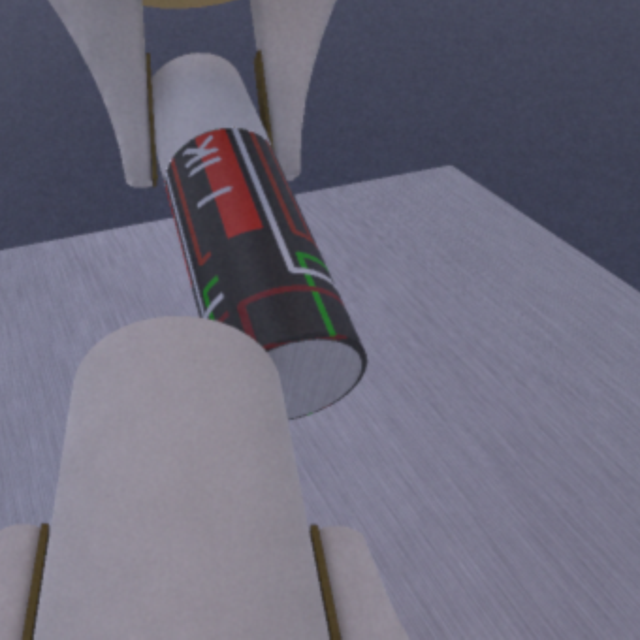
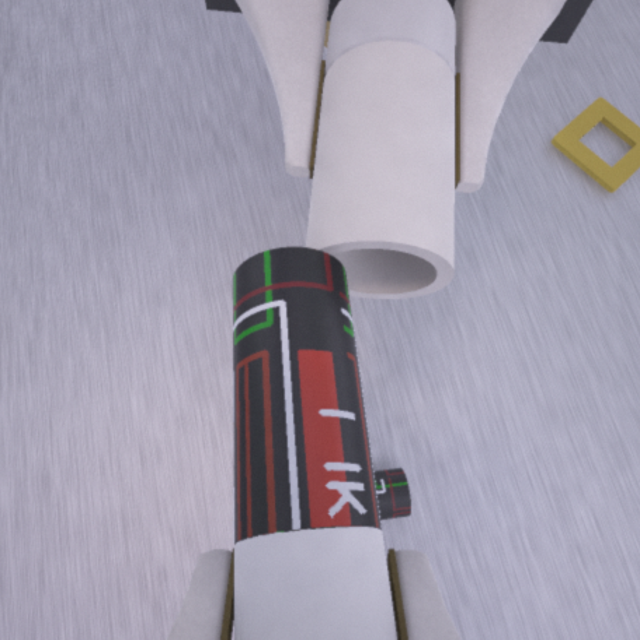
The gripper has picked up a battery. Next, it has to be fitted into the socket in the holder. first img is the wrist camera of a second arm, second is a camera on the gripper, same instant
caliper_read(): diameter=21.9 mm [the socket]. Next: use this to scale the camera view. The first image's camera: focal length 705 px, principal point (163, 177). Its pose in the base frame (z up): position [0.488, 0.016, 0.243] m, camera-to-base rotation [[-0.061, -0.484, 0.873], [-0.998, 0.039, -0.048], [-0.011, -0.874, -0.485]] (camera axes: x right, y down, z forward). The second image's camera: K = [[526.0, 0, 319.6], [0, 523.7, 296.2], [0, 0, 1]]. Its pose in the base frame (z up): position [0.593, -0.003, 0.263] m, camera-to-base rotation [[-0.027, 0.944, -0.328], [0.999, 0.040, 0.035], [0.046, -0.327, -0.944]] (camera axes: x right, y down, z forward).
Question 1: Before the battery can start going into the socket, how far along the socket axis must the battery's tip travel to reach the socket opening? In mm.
3 mm
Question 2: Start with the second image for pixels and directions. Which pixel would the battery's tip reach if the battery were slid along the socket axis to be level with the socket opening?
(291, 265)
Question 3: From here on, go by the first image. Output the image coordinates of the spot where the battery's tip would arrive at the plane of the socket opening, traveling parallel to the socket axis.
(298, 397)
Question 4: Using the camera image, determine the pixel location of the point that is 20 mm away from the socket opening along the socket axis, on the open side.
(175, 300)
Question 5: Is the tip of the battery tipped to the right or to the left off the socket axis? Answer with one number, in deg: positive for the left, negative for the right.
-8
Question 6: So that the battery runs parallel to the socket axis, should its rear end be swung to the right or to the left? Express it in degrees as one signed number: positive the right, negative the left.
8
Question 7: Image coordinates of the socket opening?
(176, 396)
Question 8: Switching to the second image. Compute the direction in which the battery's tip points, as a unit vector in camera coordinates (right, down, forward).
[-0.09, -0.85, 0.51]
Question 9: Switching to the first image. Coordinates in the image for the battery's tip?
(294, 382)
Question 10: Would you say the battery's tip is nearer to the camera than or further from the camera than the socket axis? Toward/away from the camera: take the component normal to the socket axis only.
further
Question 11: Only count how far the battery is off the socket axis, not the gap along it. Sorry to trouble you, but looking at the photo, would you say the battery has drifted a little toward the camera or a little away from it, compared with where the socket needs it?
away
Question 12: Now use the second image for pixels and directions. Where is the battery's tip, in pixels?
(289, 278)
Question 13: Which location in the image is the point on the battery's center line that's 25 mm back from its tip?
(299, 407)
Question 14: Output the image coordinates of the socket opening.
(377, 273)
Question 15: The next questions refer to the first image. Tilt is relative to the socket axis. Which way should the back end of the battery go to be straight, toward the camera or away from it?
Away from the camera, by 13°.
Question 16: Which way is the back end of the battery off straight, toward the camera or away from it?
Toward the camera, by 13°.
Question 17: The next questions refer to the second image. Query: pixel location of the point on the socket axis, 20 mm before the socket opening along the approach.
(371, 379)
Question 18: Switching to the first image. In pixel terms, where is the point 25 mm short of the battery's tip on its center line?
(248, 250)
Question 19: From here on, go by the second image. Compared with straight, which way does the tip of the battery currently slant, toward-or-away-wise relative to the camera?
Away from the camera
